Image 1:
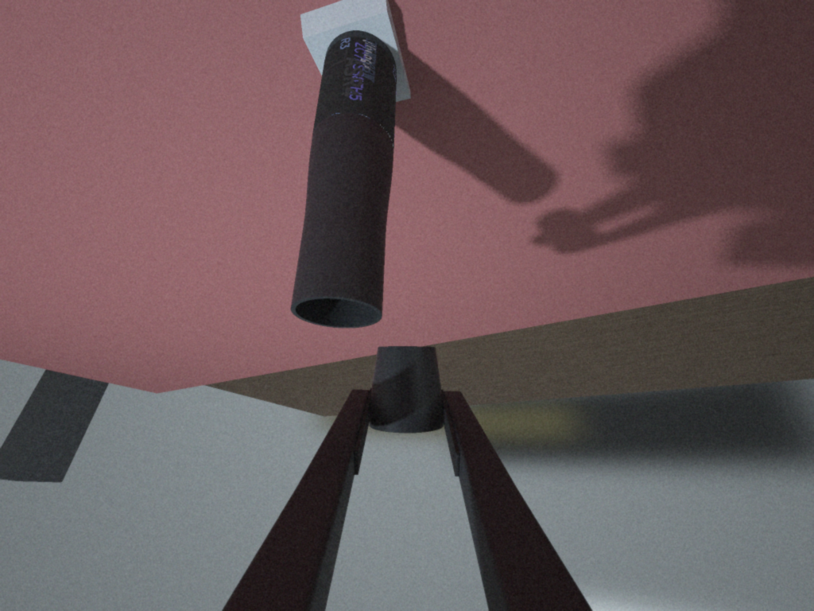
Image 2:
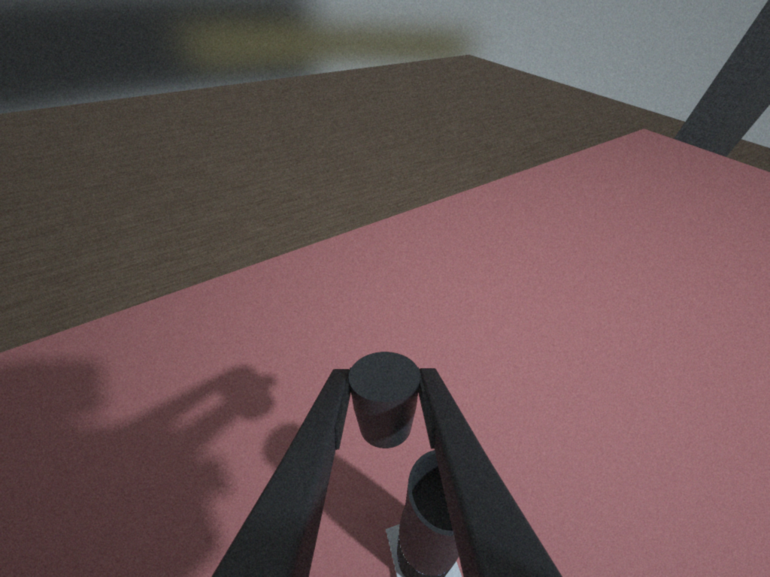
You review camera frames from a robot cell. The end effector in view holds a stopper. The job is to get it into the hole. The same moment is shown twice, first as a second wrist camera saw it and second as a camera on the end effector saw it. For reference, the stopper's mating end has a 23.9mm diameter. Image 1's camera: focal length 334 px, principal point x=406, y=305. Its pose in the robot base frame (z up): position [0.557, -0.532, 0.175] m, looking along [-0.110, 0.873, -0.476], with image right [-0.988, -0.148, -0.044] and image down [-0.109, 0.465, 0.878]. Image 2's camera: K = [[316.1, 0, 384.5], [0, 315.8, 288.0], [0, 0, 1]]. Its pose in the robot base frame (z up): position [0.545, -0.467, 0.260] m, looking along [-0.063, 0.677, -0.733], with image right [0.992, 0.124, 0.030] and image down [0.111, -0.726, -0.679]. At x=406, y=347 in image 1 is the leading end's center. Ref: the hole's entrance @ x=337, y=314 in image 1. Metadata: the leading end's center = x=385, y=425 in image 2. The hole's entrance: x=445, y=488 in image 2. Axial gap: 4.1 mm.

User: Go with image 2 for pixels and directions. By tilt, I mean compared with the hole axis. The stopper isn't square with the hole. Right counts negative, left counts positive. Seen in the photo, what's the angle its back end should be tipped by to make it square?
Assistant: -3.5°

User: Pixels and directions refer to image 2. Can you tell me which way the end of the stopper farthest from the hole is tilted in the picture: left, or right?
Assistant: Left

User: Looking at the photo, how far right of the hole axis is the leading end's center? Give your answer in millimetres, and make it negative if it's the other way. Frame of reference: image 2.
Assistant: -25.2

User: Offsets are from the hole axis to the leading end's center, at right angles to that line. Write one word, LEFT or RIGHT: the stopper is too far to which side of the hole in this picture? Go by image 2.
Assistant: LEFT

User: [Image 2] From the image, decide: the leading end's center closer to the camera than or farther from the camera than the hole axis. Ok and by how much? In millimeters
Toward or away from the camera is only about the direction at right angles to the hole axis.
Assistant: farther, 16.1 mm

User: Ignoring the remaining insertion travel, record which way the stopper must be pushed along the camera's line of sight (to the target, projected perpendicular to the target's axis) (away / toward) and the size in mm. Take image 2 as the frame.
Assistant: Toward, 16.1 mm

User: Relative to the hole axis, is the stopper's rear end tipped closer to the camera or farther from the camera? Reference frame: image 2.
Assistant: farther

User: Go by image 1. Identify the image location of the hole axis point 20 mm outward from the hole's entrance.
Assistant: x=330, y=382

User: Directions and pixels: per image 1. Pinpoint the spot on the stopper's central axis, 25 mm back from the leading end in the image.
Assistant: x=406, y=420

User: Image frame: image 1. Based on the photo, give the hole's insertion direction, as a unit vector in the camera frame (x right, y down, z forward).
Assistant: [0.01, -0.93, 0.37]

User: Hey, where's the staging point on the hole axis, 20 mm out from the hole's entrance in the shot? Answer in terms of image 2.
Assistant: x=453, y=466

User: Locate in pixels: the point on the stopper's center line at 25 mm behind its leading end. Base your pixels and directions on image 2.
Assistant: x=384, y=377

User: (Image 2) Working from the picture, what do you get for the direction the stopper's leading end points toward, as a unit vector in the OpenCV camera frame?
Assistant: [0.02, 0.89, 0.46]

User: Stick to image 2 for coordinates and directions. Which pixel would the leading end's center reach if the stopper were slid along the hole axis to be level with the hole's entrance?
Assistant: x=385, y=429

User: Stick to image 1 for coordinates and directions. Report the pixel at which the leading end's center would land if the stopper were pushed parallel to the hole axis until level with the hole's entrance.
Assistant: x=406, y=336

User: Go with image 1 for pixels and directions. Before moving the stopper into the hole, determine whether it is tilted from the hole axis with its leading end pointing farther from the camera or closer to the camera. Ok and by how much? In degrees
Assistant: closer, 13.2 deg

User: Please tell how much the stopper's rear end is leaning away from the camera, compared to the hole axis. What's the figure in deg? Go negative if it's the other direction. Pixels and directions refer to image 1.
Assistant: 13.2

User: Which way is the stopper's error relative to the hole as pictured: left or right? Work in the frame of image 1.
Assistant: Right

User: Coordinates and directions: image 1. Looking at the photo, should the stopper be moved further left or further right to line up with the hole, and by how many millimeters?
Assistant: Further left, 22.9 mm
